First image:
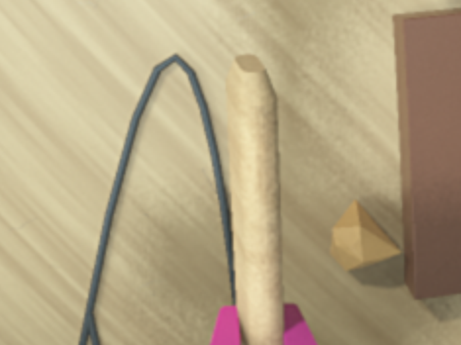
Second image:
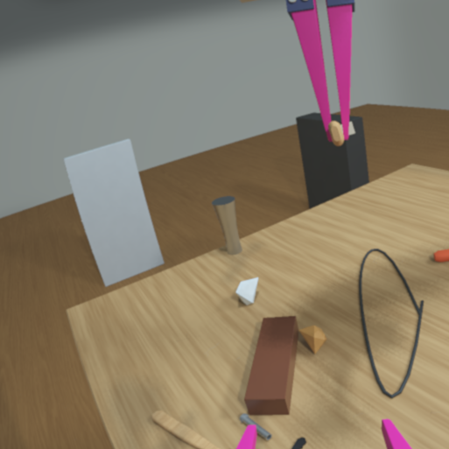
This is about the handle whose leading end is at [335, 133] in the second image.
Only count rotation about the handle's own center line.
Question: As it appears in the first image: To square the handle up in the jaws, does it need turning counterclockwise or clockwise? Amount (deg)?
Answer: Clockwise, 11 degrees

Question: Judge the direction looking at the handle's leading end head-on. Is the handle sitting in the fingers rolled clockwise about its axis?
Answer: No

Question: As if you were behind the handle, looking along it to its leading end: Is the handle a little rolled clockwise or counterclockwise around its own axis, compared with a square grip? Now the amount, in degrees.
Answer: Clockwise, 11 degrees
